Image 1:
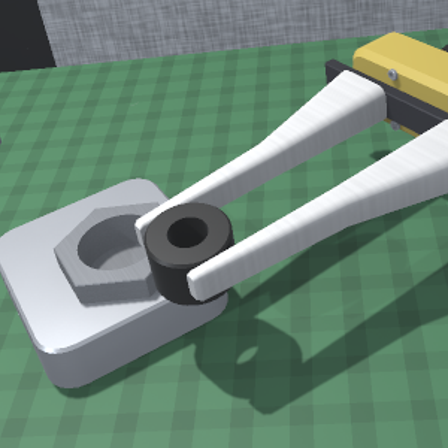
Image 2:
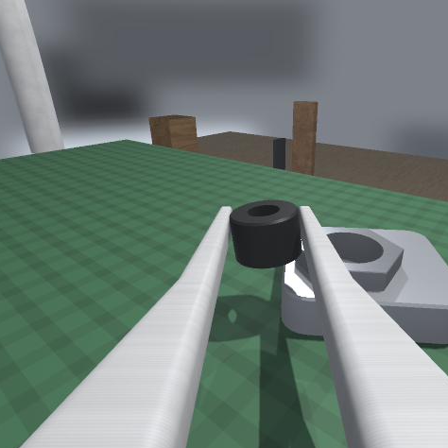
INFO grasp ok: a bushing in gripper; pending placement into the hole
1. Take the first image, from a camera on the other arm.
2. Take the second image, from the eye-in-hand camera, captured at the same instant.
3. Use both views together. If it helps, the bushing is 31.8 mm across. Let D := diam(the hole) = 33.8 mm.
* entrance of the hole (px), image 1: (118, 241)
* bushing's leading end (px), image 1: (196, 271)
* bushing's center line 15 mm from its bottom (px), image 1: (190, 243)
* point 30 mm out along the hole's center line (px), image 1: (101, 181)
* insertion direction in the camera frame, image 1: [0.14, 0.84, 0.53]
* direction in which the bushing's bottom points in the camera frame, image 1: [0.11, 0.78, 0.62]
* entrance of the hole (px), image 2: (348, 246)
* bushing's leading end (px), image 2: (268, 251)
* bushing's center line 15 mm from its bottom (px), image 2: (264, 222)
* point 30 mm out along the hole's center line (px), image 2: (355, 190)
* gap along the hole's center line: 3.7 mm
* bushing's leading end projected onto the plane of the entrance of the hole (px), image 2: (268, 258)
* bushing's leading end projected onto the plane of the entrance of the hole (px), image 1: (197, 278)
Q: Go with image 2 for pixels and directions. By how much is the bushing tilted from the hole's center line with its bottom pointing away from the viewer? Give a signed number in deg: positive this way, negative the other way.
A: -1
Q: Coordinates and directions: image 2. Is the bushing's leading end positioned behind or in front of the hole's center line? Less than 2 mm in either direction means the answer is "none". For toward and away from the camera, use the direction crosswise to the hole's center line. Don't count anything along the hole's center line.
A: in front
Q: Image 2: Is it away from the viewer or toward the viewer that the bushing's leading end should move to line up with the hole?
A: away
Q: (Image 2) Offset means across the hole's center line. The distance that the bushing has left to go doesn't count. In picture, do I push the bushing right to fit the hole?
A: Yes
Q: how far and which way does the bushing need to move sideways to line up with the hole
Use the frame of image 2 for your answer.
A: 39.0 mm right
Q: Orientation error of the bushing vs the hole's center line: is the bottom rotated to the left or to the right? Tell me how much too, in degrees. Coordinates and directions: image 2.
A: 6° right
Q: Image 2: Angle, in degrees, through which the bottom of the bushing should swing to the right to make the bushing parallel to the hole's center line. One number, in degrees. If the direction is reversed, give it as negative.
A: -6
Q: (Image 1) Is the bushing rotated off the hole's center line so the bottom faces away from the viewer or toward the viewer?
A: away
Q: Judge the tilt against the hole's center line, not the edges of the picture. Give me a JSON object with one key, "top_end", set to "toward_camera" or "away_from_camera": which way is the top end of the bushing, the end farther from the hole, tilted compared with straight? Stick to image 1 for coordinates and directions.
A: {"top_end": "toward_camera"}
